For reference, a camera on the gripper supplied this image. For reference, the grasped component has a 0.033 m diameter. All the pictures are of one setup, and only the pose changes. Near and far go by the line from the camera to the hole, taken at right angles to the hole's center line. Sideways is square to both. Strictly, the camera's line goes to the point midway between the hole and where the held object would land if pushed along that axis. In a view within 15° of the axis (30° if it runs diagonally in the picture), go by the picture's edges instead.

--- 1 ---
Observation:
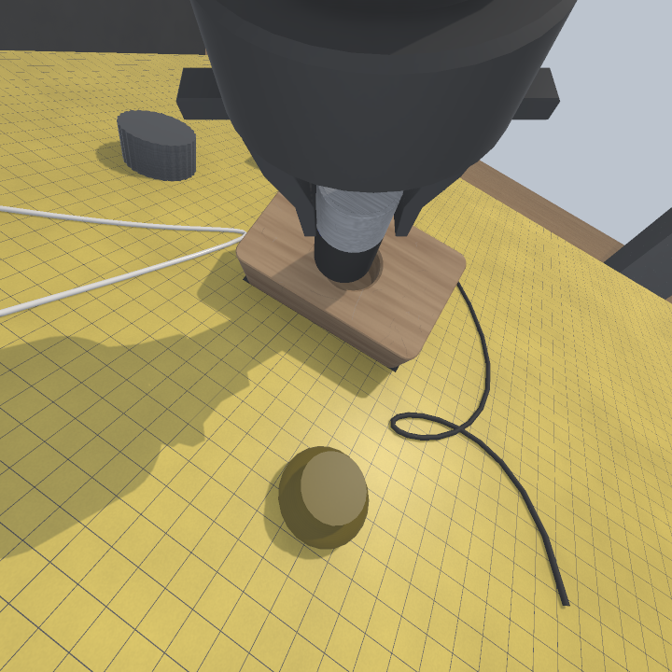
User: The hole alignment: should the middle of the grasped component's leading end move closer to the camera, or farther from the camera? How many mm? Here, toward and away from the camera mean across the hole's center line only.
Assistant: 2 mm farther
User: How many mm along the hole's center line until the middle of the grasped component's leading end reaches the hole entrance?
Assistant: 9 mm

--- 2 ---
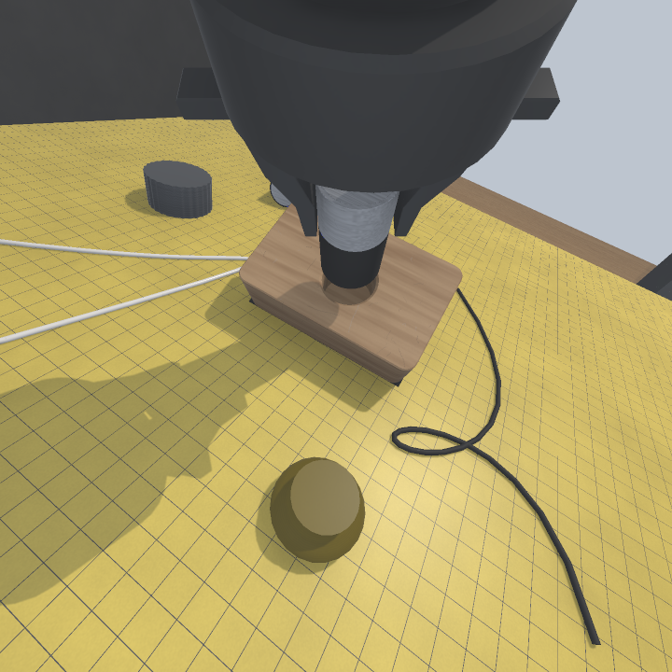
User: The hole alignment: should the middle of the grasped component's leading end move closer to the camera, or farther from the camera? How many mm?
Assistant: 0 mm
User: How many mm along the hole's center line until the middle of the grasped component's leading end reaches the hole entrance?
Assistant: 18 mm

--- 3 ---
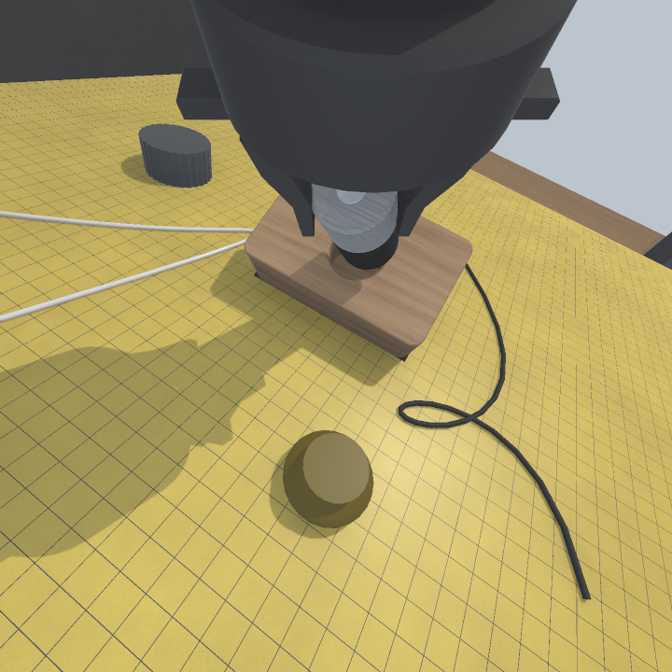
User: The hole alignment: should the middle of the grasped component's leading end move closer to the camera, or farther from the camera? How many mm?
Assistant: 1 mm closer
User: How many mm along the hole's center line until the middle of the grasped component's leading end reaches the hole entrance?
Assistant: 13 mm

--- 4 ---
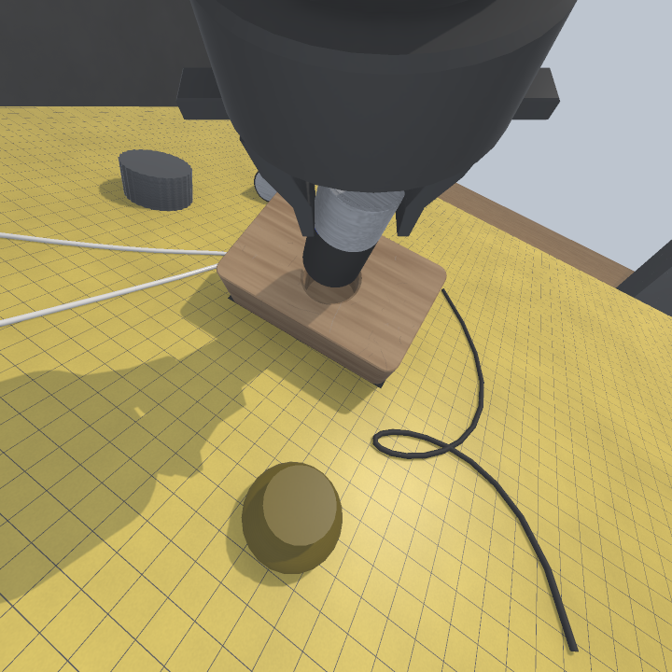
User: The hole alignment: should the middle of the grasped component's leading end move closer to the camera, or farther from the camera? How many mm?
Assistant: 2 mm closer
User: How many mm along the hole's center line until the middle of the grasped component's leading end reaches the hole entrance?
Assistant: 13 mm

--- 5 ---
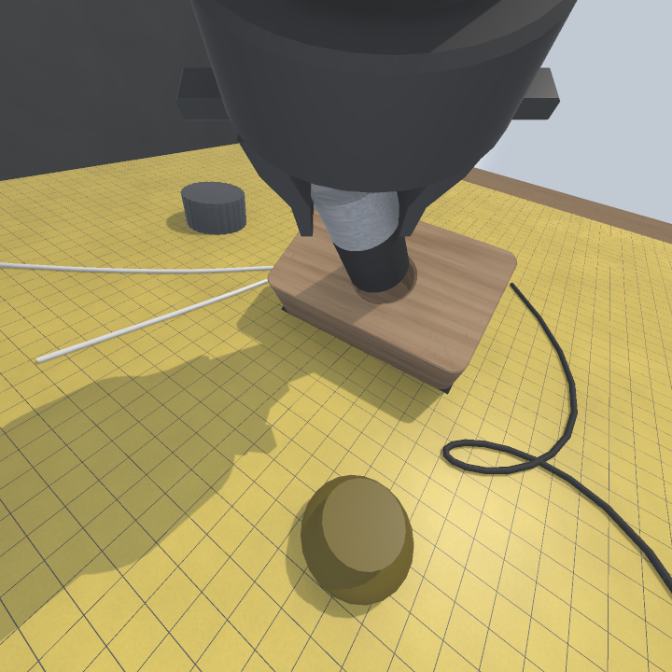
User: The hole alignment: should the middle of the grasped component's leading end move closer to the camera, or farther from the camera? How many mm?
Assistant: 3 mm closer
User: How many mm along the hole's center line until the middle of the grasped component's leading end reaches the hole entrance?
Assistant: 5 mm

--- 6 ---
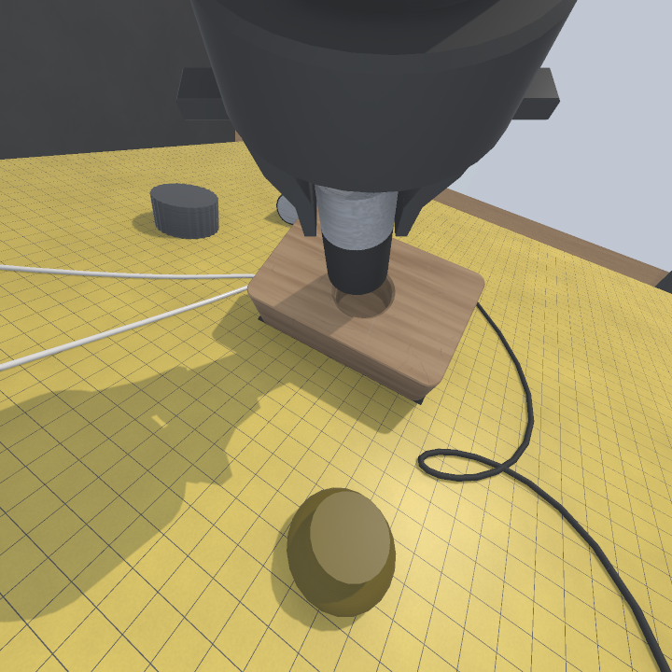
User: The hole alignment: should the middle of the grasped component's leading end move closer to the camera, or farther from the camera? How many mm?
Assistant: 6 mm closer
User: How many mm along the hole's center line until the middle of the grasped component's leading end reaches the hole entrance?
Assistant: 11 mm

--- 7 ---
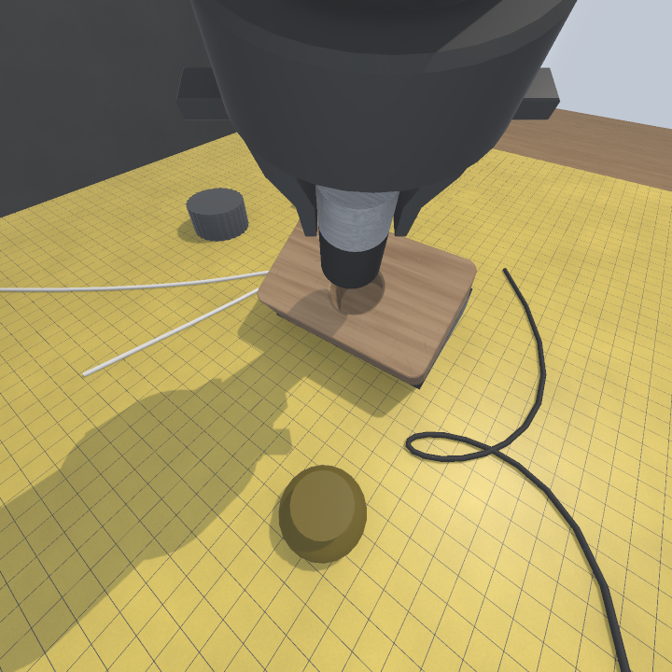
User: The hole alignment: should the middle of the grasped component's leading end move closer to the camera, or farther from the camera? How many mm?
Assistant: 5 mm closer
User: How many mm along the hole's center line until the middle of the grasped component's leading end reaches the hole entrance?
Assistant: 22 mm

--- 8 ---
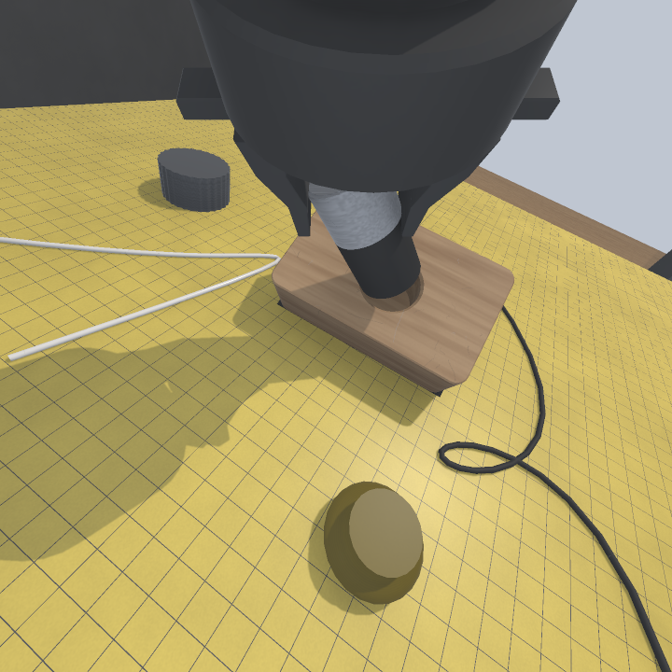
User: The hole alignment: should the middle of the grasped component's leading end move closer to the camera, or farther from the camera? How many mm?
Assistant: 1 mm farther
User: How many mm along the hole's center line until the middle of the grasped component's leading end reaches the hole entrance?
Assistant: 10 mm
